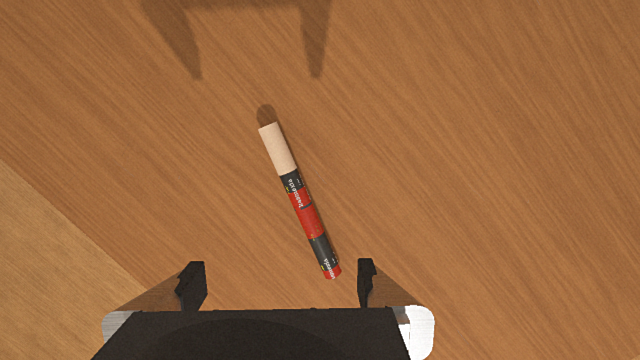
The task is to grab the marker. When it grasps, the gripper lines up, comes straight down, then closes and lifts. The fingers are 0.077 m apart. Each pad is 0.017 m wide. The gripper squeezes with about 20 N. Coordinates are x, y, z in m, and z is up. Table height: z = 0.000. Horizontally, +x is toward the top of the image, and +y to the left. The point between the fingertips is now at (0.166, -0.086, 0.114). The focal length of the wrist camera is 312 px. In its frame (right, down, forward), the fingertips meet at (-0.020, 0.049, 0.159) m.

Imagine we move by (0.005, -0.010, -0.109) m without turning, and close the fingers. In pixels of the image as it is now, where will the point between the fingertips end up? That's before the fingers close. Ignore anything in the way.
(308, 203)

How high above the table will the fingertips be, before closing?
0.005 m

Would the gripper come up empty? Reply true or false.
false
